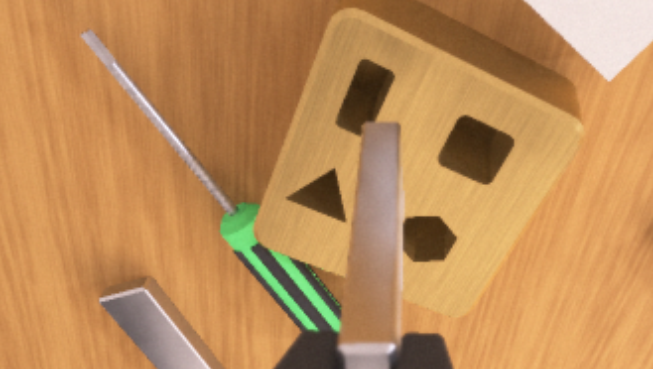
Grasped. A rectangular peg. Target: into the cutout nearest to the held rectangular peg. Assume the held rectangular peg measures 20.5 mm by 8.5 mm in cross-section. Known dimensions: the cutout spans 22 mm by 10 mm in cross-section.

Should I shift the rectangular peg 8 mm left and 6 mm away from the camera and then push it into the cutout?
No. Swing the rectangular peg's back end 3° left and 4° away from the camera, pivoting on its tip. Twist it 25° clockwise, as seen from its back end. Then make that move, and guide it straight in.
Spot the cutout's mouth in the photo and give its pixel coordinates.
(364, 99)
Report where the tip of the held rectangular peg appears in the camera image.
(384, 161)
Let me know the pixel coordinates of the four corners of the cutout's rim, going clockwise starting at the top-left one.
(361, 56), (396, 73), (367, 139), (333, 124)
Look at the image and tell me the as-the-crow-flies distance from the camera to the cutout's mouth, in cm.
21.9 cm
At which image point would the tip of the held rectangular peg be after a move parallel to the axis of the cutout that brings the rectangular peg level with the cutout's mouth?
(398, 88)
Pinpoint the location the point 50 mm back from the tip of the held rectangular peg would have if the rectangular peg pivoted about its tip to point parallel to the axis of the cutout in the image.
(356, 300)
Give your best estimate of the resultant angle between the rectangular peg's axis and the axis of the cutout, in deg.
5°
